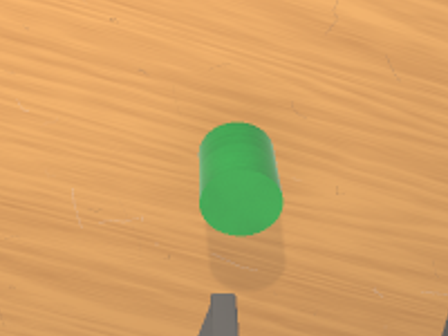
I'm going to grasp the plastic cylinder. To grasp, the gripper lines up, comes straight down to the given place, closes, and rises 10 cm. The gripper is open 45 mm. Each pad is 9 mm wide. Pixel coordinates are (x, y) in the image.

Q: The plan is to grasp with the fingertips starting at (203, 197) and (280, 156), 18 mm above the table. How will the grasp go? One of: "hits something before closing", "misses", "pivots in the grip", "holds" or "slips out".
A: holds
